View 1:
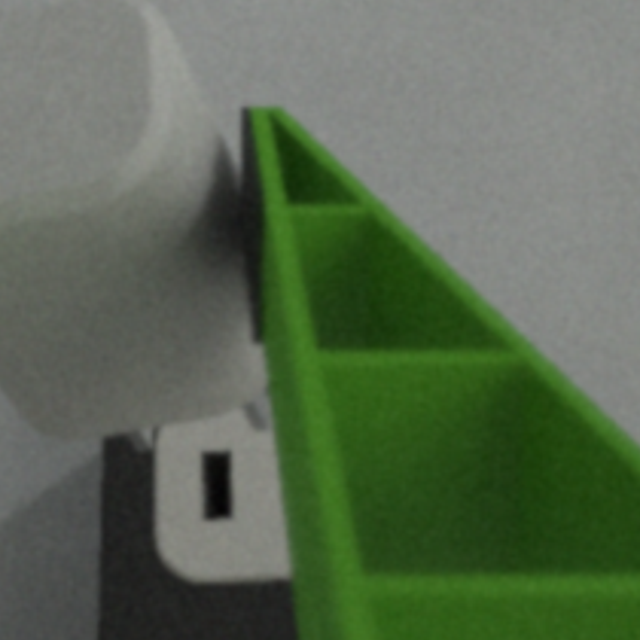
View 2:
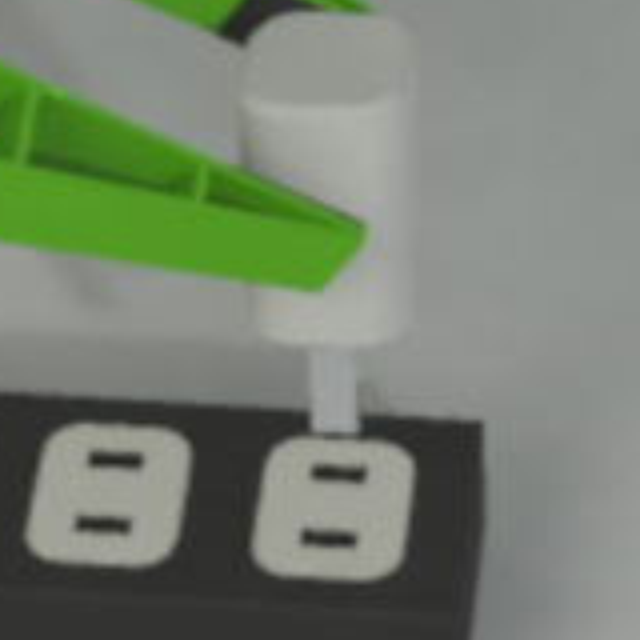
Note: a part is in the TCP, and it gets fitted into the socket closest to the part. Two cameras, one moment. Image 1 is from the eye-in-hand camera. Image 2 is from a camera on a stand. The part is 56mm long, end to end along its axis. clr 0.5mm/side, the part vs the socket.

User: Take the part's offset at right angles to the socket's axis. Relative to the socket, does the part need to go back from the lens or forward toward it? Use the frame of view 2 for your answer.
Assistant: Forward toward the lens, 6 mm.
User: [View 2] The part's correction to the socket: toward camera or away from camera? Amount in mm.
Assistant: Toward camera, 6 mm.
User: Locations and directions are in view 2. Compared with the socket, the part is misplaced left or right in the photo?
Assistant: Right
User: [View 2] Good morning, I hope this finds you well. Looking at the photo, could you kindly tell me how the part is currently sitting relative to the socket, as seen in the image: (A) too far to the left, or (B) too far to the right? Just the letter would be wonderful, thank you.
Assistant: B
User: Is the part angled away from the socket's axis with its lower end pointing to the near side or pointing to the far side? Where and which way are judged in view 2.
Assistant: Near side
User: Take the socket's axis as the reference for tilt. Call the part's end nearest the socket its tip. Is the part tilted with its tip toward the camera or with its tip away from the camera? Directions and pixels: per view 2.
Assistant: It's tilted 12° with its tip toward the camera.
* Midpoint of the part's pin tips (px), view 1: [203, 414]
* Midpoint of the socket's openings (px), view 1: [274, 482]
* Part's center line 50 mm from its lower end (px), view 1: [37, 143]
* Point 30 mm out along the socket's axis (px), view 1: [255, 331]
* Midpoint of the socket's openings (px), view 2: [333, 506]
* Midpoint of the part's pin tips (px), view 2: [340, 405]
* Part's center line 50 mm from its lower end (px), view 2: [327, 99]
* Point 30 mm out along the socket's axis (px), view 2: [326, 358]
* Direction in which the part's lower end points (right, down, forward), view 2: [0.00, 0.81, 0.58]
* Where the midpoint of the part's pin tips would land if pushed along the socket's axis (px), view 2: [343, 472]
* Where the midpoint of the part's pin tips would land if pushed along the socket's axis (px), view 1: [214, 479]
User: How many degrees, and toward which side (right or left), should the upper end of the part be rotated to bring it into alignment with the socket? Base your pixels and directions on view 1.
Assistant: 12° to the right
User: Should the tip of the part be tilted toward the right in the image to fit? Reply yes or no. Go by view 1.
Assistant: no
